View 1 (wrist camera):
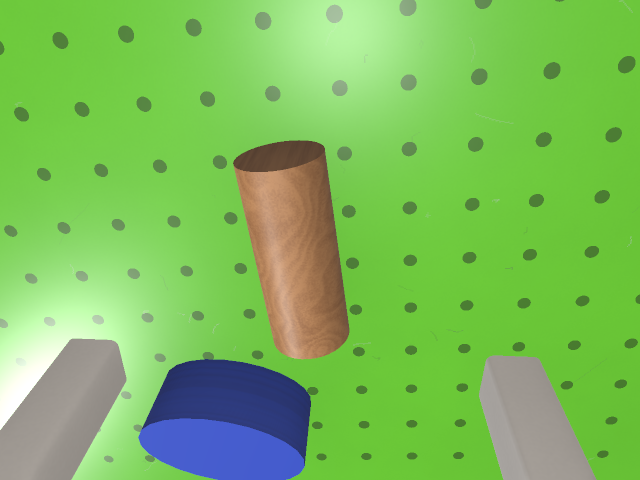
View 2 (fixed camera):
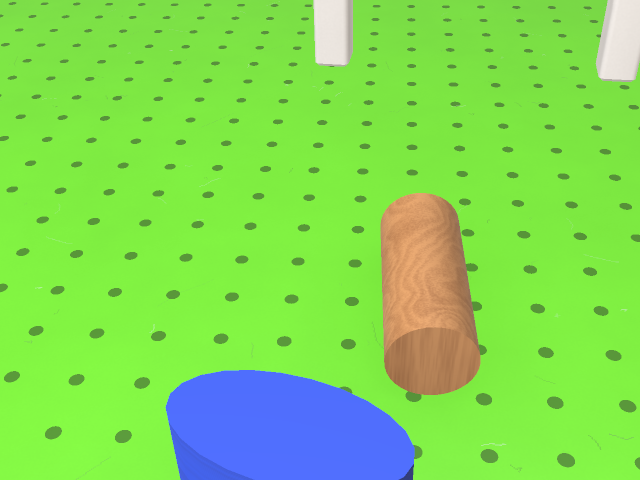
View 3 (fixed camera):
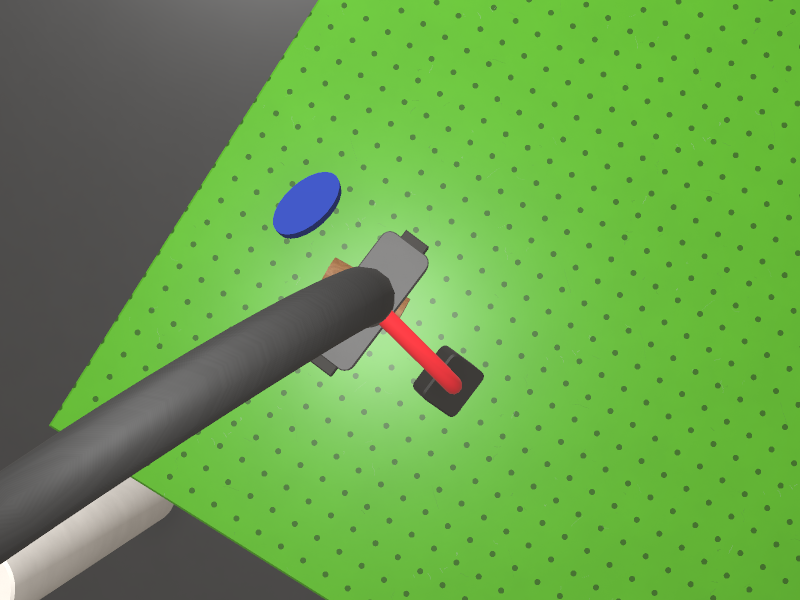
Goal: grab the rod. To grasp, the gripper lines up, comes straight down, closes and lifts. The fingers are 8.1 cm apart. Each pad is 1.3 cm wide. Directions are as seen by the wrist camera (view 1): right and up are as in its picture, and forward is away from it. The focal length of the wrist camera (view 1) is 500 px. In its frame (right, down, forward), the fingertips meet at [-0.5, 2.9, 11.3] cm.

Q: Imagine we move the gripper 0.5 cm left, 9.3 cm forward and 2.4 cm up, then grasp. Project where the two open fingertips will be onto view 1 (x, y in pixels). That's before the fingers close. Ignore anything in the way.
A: [199, 247] and [394, 253]

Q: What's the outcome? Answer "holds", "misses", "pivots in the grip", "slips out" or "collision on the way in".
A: holds

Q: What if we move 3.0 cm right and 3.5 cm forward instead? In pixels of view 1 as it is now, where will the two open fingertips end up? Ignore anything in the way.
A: [270, 331] and [545, 341]

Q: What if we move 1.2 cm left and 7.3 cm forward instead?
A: [170, 312] and [385, 320]

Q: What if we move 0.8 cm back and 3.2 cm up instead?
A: [111, 217] and [492, 227]

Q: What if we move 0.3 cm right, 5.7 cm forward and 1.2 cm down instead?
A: [197, 353] and [434, 363]
